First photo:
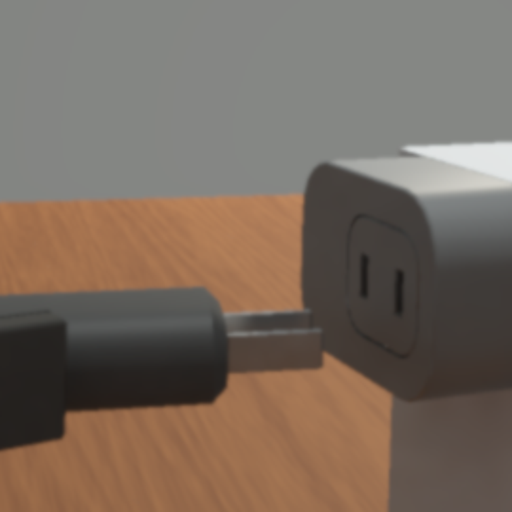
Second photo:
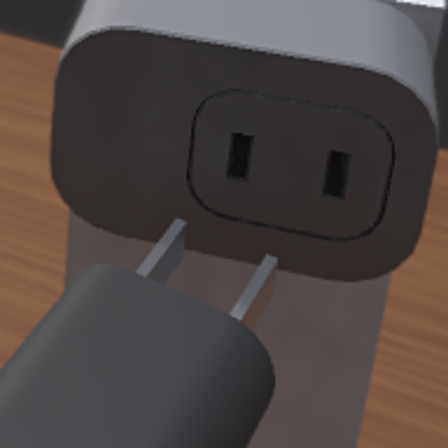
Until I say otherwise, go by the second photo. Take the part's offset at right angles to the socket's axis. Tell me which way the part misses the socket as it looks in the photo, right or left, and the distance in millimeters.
Left, 6.5 millimeters
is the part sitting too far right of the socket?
no
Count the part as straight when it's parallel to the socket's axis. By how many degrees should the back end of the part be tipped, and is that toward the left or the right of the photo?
16°, toward the right.
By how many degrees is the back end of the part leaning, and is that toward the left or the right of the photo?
16°, toward the left.
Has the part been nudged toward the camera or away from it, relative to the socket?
Away from it
